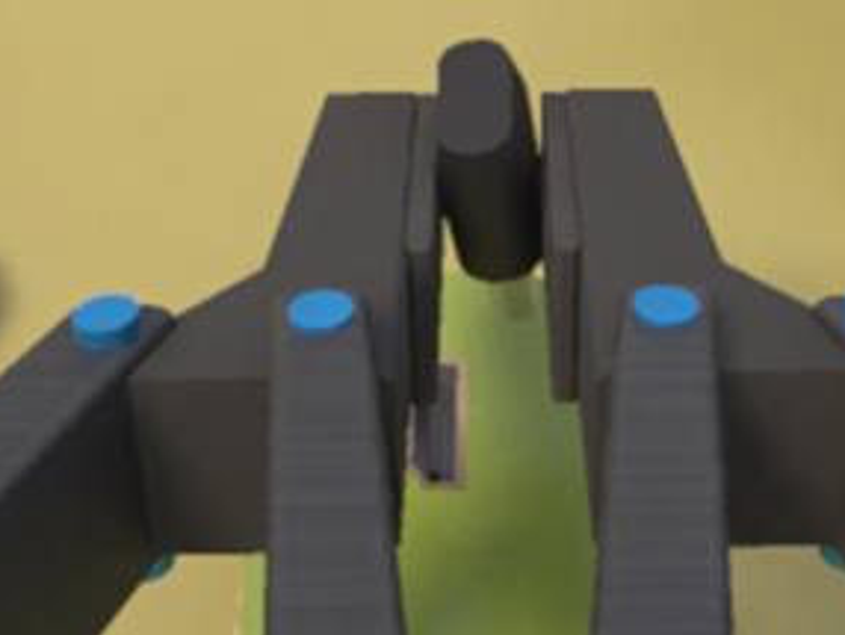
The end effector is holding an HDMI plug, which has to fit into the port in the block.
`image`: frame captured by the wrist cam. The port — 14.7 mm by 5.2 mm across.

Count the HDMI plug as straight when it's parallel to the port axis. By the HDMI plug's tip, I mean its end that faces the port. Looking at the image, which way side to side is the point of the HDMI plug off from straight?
Right
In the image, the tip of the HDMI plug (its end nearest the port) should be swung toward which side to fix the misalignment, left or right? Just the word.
left
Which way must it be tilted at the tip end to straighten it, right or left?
left
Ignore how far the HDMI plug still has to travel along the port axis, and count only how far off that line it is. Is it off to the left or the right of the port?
right
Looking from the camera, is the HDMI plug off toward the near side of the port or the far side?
Far side
